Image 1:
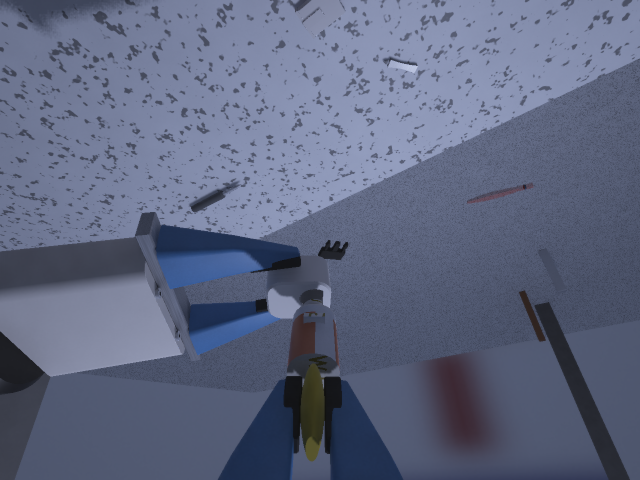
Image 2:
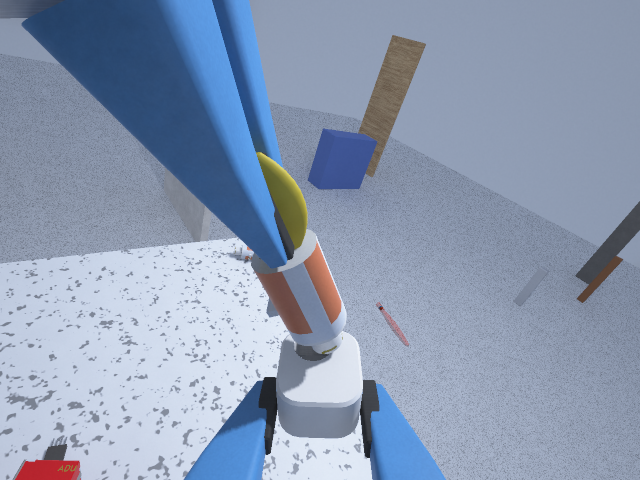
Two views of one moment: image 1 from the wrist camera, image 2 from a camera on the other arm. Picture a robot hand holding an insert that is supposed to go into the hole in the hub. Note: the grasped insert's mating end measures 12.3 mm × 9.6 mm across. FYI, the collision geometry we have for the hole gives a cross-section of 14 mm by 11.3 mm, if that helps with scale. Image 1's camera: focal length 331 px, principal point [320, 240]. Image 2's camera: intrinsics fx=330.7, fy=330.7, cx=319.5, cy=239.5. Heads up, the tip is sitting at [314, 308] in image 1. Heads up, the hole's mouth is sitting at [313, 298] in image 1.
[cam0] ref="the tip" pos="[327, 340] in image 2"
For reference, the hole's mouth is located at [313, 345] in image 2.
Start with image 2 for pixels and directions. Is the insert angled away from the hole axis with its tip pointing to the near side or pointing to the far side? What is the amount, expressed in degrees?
4 deg to the far side

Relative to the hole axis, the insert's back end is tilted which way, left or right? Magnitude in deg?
19 deg left

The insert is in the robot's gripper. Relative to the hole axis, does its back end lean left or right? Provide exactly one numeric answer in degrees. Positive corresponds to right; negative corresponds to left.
-19

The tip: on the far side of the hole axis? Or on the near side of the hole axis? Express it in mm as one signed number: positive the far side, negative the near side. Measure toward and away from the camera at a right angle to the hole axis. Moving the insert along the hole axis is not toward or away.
0
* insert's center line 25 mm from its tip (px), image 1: [313, 342]
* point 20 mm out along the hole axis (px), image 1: [316, 333]
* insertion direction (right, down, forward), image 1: [-0.06, -0.67, 0.74]
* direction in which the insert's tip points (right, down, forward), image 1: [0.00, -0.39, 0.92]
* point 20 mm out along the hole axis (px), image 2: [313, 304]
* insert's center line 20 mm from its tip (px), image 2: [309, 303]
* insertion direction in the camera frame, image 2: [-0.02, 0.86, 0.52]
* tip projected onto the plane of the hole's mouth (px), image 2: [327, 344]
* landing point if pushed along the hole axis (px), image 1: [314, 304]

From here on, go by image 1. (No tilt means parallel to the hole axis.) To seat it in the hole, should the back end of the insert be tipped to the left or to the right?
right

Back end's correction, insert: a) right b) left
a

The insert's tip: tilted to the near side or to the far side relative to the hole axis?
far side

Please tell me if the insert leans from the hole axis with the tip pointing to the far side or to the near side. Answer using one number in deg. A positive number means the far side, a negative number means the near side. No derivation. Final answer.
+19
